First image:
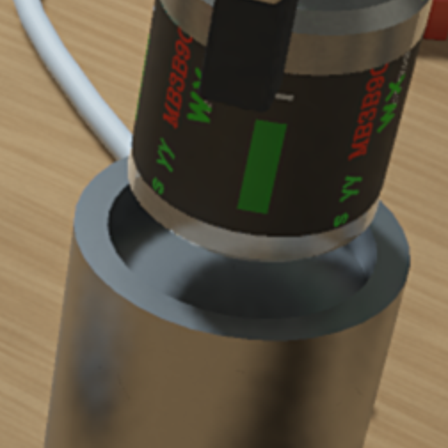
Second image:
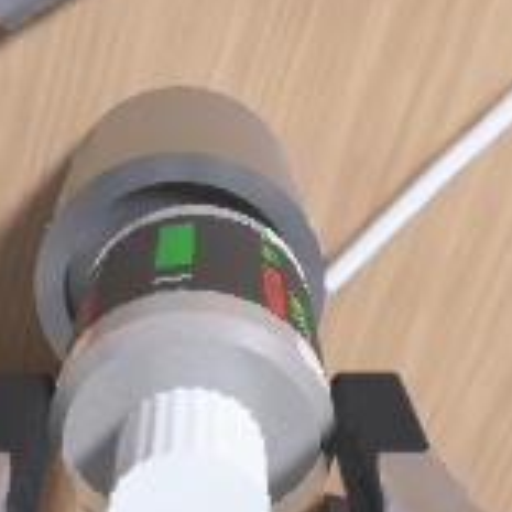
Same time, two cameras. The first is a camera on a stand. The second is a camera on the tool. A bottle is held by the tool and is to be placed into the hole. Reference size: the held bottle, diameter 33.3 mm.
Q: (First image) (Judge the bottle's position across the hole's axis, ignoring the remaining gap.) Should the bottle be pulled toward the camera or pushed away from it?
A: pulled
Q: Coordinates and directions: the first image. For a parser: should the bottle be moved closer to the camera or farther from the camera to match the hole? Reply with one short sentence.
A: It should be moved closer to the camera.
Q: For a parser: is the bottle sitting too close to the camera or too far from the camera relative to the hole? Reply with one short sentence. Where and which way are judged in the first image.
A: It is too far from the camera.
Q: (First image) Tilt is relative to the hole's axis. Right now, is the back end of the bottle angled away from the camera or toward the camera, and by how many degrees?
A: Toward the camera, 2 degrees
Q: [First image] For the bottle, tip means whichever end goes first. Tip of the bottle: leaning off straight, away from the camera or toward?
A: Away
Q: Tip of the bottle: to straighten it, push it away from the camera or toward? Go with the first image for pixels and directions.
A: Toward
